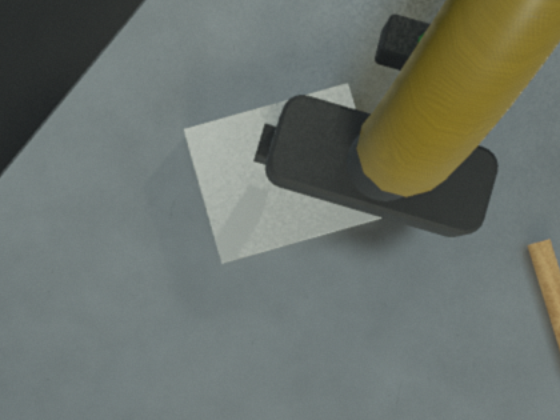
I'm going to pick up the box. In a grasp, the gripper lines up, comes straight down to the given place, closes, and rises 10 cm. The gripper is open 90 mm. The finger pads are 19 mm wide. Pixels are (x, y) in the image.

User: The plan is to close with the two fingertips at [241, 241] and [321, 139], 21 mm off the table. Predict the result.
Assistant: A finger hits the box on the way in.
